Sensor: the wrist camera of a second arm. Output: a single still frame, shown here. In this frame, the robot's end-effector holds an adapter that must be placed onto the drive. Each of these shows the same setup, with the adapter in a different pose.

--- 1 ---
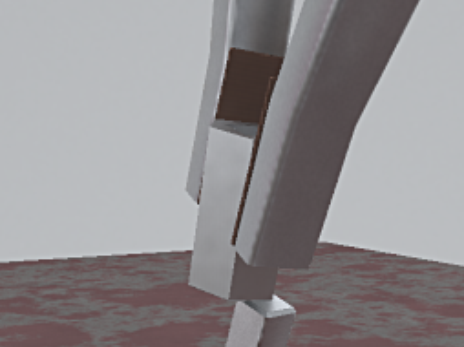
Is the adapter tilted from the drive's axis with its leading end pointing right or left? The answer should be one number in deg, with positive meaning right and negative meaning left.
+5

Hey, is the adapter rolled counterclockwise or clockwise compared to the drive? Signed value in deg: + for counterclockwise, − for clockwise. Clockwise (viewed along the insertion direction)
-17

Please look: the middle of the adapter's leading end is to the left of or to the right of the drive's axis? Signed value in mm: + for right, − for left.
-8

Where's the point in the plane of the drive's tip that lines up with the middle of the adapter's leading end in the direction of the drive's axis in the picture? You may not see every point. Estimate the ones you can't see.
[231, 291]

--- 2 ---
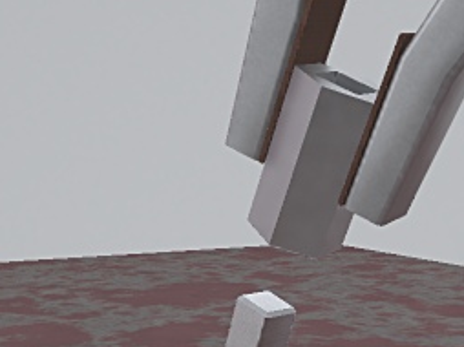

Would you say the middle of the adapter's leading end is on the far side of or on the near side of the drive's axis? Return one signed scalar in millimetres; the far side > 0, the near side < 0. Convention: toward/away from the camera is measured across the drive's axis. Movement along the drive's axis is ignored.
+2

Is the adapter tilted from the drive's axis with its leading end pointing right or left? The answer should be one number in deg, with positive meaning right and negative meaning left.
-4

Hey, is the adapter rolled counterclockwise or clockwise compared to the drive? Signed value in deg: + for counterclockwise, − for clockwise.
+15

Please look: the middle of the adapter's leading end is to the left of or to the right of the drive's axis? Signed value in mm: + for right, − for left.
+2

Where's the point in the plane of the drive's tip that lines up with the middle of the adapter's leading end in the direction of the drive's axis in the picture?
[276, 300]

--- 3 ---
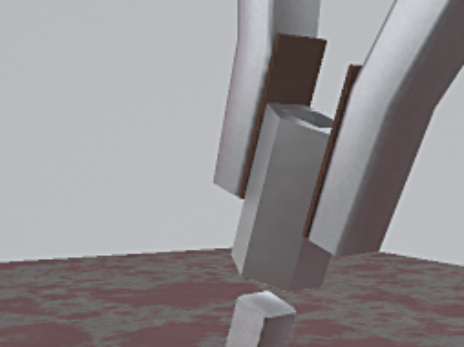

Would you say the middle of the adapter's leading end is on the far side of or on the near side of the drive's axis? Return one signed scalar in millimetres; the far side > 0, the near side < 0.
0

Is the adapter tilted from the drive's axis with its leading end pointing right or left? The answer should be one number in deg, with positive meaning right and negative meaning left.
0

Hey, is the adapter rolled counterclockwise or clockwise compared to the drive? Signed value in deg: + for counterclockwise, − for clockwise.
0

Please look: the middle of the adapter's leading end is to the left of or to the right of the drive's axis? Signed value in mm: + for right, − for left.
0

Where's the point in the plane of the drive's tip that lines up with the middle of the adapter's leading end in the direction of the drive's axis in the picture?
[267, 301]

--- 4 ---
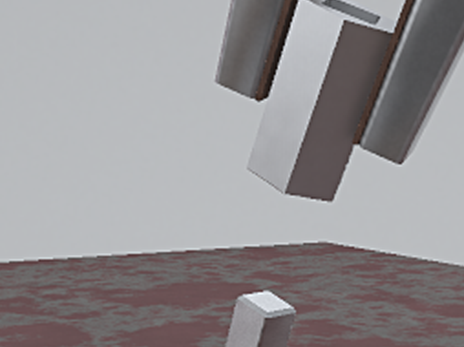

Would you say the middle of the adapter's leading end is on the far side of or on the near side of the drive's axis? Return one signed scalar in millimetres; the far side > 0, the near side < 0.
-2

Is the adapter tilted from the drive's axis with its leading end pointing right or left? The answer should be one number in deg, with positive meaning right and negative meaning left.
-4

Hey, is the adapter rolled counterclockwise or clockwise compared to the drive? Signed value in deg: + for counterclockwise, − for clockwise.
+35

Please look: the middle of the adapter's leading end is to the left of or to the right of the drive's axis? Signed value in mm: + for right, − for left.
-1

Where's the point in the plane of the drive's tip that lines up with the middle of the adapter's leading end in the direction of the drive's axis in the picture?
[260, 303]

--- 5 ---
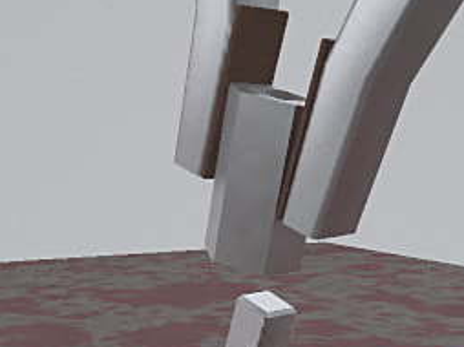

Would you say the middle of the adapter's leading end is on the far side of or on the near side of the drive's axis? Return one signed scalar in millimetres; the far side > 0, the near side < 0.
-6

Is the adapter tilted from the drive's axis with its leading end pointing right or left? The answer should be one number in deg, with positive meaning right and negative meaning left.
+4

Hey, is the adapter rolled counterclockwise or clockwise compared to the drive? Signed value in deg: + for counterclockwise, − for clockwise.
-1

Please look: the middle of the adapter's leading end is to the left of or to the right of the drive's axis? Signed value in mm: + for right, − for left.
-5

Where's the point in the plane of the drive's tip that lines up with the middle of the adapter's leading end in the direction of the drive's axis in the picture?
[239, 305]

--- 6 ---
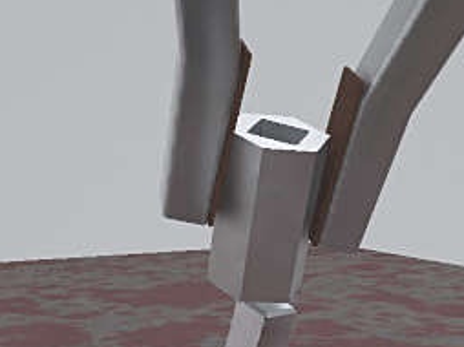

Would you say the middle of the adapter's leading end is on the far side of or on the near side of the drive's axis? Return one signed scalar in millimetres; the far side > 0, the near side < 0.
-2

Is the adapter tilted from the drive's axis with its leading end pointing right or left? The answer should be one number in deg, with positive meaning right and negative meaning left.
+5

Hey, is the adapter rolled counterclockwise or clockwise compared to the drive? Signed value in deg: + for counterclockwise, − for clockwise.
+30

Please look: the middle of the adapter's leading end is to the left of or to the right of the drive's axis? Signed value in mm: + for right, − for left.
-4

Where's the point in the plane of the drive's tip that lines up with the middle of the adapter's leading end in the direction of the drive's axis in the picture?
[250, 299]

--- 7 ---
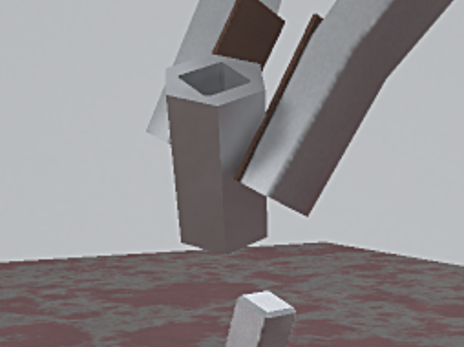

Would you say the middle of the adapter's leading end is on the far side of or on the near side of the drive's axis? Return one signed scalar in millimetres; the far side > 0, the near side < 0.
+3

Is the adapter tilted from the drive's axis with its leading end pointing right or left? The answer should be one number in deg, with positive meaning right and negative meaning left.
+13

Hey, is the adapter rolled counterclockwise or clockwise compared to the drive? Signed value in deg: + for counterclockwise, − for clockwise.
-6

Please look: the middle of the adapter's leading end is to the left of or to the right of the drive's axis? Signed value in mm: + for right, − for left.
-13

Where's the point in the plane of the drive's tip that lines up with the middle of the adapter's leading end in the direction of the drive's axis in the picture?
[210, 280]

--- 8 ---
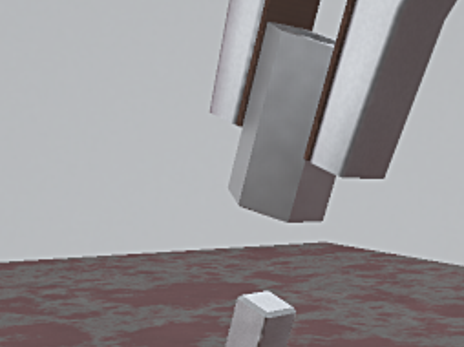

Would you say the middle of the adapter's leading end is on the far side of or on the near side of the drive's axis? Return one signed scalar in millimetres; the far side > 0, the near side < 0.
-2

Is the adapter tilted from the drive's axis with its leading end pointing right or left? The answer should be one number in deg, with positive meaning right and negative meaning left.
-1

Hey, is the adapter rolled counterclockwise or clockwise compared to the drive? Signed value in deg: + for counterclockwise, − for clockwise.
0

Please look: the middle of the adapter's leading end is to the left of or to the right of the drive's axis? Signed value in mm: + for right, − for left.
-4

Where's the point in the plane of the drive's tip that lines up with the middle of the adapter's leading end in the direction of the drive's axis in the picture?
[250, 300]
